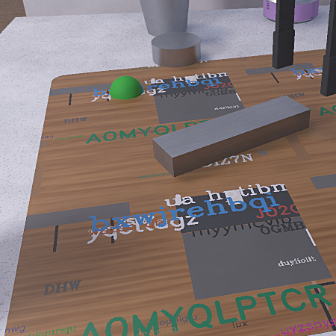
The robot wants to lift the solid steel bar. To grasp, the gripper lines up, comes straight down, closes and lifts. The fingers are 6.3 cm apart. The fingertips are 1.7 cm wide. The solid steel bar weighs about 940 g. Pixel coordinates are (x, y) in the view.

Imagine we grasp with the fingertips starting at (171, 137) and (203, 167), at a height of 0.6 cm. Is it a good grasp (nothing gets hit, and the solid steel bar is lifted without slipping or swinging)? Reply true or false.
false
